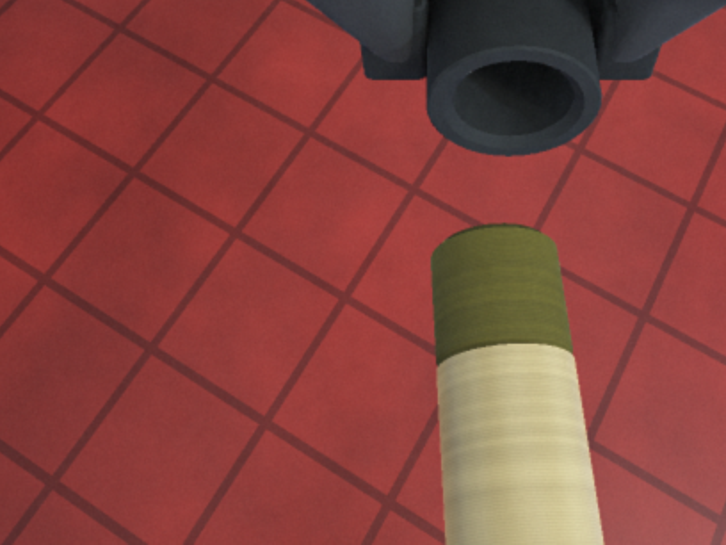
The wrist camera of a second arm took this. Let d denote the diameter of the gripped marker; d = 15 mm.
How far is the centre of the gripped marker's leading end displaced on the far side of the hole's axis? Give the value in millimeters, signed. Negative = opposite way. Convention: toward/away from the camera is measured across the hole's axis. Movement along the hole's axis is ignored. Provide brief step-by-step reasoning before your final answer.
Leading end at (492, 248), hole at (513, 107)
Gap along the axis ≈ 24.1 mm
Pushed straight in, it lands at (487, 92)
Its miss has a component of 16.5 px toward the camera
Scale that way ≈ 4.47 px/mm
Offset = 16.5 / 4.47 = 3.7 mm
Answer: -3.7
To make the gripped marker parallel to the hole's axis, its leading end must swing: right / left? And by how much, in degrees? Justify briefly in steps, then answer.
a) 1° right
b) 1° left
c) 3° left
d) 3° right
Leading end at (492, 248)
20 mm back along its center line: (511, 423)
If it were straight, that would be at (499, 422)
The difference has a component of 11.7 px right
At about 9.65 px/mm, that's 11.7 / 9.65 = 1.2 mm
Its tail end leans asin(1.2 / 20) = 3° that way, so its leading end points left
Answer: d
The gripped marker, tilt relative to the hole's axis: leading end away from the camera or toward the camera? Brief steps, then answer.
If it were straight, the gripped marker would be seen about 62° from end-on
It's seen about 65° from end-on
Its tail end leans 65 - 62 = 3° away from the camera, so its leading end points toward the camera
Answer: toward
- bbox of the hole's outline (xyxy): [453, 68, 574, 142]
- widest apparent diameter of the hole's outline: 121 px
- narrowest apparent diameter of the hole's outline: 75 px
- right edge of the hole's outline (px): (574, 104)
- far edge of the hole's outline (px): (514, 143)
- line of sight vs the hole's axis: 52°
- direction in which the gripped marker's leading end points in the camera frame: [-0.06, -0.81, 0.58]
